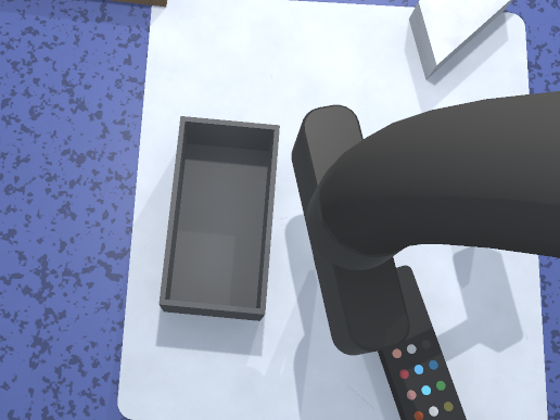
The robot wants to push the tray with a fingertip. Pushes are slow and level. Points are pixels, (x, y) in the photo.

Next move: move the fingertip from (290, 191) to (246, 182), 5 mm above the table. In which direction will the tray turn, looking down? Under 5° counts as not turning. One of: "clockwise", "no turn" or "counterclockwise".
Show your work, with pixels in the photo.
In the photo, it goes mostly left.
The center of mass is at (220, 221). Projected to the push's height, it's at (220, 226).
The push's line passes above the center of mass.
Pushing left, above the center of mass, turns it counterclockwise.
Answer: counterclockwise
